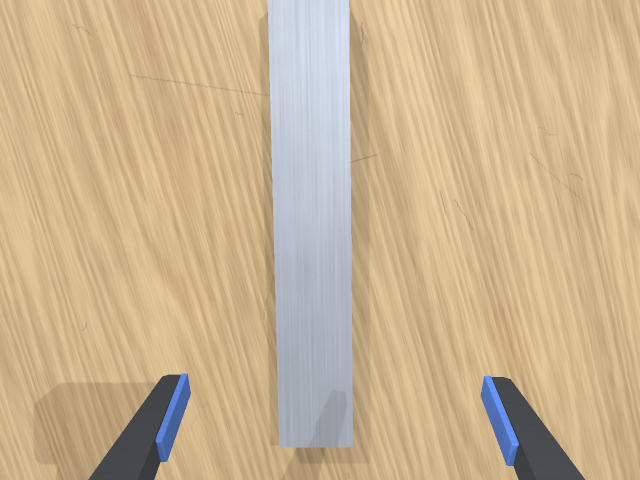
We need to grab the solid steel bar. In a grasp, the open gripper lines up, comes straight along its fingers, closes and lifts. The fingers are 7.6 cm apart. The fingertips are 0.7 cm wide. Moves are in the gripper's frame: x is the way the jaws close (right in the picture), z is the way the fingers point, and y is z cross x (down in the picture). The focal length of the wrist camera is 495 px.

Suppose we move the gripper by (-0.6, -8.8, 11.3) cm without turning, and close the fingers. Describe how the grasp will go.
The fingers miss it, and close on air.

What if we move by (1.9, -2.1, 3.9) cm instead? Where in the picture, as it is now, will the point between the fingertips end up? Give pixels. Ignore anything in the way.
(396, 244)

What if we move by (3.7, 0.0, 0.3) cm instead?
(476, 378)

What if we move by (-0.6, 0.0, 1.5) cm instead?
(315, 346)

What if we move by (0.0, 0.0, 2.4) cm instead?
(334, 328)
